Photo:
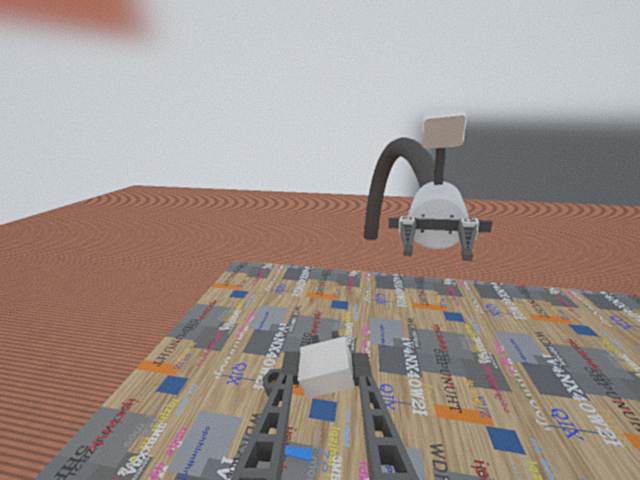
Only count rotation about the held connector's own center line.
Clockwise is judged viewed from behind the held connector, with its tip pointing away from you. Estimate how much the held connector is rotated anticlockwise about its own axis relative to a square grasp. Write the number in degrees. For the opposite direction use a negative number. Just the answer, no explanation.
+17
